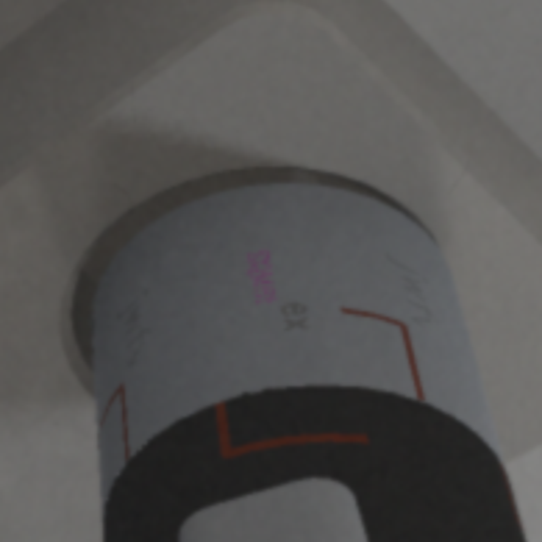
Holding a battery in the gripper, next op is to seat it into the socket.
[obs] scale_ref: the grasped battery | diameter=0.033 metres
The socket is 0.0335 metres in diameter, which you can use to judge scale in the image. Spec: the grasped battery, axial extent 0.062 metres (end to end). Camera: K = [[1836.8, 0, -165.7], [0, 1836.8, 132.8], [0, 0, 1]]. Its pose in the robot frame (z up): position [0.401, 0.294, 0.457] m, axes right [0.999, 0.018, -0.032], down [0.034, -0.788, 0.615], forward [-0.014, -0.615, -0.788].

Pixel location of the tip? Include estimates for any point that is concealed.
[270, 315]
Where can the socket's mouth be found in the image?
[252, 316]
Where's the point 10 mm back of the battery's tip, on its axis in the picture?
[283, 395]
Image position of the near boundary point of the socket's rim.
[222, 182]
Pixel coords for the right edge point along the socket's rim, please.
[435, 281]
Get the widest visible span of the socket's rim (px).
366
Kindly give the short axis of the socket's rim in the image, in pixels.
257
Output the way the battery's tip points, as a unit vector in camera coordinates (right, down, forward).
[0.07, -0.63, 0.77]
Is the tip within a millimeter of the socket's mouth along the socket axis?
Yes
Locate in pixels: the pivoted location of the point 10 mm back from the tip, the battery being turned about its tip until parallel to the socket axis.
[288, 394]
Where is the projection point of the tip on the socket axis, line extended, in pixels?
[253, 321]
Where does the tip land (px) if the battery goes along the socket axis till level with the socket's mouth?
[269, 310]
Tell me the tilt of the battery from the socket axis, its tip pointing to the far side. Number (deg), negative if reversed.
0
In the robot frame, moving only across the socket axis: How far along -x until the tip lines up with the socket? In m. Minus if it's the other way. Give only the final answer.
0.0014
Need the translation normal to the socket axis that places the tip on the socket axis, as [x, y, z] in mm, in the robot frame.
[-1.4, -0.8, 0.0]
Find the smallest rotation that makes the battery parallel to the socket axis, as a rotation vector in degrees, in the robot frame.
[-1, 2, 0]
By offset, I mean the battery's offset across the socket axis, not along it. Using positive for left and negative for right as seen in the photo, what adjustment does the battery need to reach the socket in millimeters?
+1.6 mm
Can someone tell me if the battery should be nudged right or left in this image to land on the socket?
It should be nudged left.
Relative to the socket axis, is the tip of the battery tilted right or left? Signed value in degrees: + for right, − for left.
2
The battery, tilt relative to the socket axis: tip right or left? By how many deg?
2 deg right
